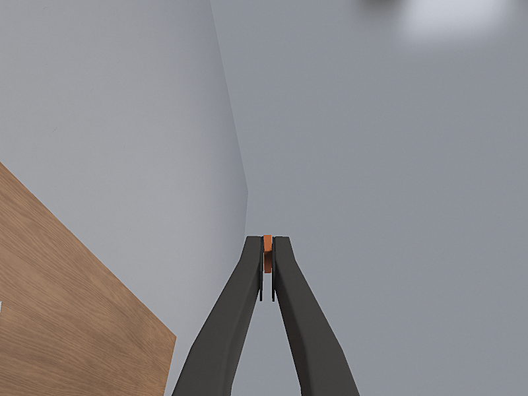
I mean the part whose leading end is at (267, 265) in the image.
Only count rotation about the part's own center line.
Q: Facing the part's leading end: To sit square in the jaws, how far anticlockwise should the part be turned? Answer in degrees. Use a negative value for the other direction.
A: 4
